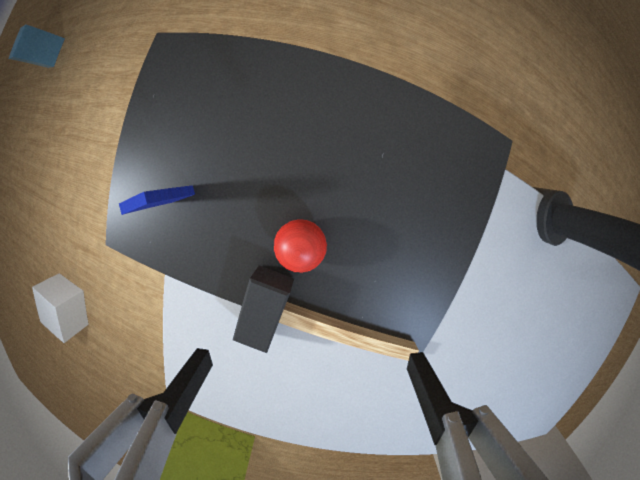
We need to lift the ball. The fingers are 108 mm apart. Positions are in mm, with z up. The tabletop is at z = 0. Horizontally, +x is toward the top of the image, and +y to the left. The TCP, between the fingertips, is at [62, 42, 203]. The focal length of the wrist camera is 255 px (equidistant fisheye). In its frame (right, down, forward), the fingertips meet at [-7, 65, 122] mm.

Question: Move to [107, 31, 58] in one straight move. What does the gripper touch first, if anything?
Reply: Nothing
